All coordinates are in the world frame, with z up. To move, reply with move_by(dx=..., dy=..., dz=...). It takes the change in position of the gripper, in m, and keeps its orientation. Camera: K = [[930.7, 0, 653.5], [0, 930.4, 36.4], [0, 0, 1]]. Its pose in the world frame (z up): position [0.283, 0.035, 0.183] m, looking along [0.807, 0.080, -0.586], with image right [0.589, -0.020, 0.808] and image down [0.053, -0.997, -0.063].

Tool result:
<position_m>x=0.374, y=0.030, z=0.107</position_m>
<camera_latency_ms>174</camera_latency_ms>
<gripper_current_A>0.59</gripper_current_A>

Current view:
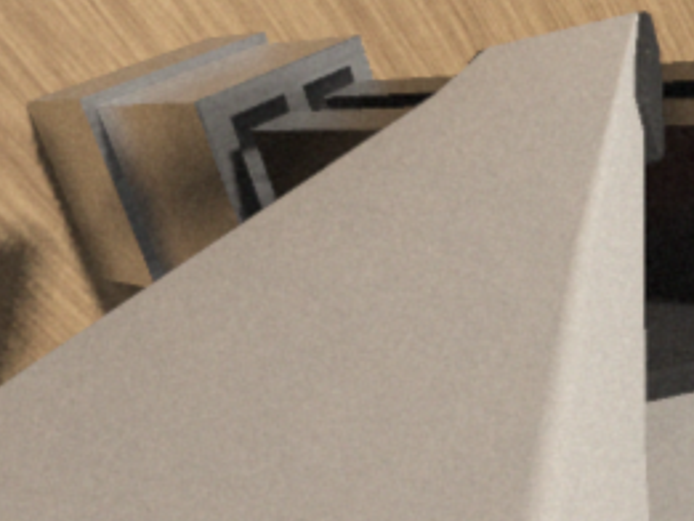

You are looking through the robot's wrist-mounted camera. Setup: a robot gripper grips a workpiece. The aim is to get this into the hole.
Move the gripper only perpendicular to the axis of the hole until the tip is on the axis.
move_by(dx=0.002, dy=0.001, dz=0.000)

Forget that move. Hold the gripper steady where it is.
move_by(dx=0.000, dy=0.000, dz=0.000)
